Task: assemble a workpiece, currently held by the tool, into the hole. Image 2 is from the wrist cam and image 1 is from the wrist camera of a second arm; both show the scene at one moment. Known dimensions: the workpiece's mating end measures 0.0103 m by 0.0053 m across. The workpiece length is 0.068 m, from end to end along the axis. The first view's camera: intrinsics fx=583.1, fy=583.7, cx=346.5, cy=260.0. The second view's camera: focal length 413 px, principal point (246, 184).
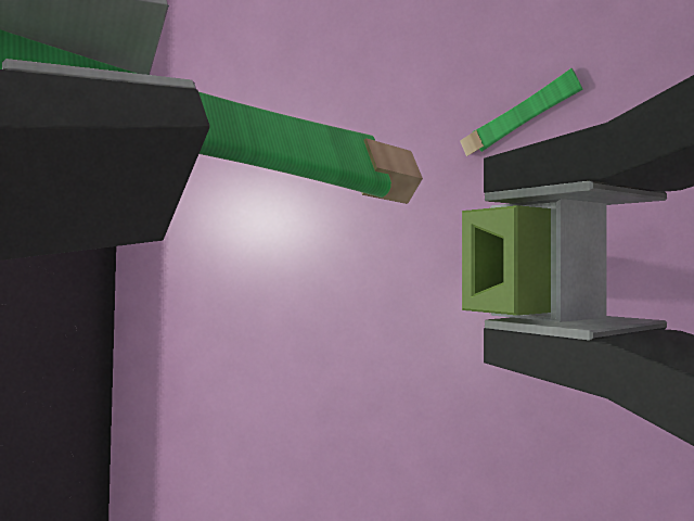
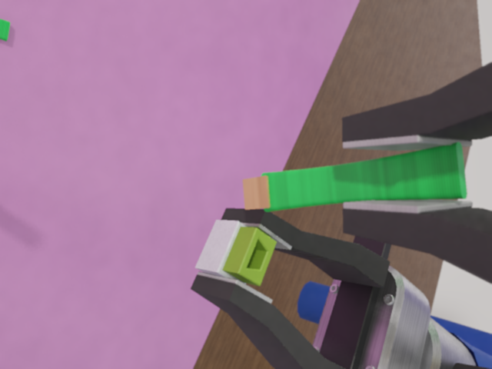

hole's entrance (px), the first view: (486, 260)
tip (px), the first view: (408, 173)
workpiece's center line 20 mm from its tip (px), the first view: (321, 152)
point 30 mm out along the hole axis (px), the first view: (338, 260)
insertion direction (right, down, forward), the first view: [0.81, 0.00, 0.59]
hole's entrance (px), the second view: (258, 257)
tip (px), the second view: (248, 194)
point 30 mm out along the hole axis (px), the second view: (326, 266)
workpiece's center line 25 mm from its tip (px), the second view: (307, 187)
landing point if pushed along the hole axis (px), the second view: (244, 194)
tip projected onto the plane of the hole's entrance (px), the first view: (418, 174)
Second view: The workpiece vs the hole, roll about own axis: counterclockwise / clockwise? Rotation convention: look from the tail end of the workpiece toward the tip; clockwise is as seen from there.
counterclockwise
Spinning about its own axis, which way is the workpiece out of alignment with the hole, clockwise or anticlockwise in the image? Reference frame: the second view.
It's out anticlockwise.
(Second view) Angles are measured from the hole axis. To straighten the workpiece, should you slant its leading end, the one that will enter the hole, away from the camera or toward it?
away
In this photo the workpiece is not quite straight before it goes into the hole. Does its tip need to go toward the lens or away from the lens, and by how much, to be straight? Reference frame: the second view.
Away from the lens, 3.7°
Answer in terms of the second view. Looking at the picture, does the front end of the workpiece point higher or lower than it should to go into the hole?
lower
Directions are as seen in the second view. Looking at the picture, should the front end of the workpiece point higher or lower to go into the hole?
higher
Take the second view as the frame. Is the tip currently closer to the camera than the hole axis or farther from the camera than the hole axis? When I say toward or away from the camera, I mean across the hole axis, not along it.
closer
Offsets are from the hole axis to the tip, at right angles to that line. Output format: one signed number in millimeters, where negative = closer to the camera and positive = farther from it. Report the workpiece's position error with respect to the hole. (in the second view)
-8.4
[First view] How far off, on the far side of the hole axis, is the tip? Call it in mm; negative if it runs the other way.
18.2
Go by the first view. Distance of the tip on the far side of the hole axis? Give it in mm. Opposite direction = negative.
18.2
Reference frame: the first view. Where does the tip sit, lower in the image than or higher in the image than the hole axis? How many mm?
14.2 mm higher
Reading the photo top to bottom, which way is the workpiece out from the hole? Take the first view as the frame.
Toward the top
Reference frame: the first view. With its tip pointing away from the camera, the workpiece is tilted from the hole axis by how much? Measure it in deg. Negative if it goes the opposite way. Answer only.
1.2
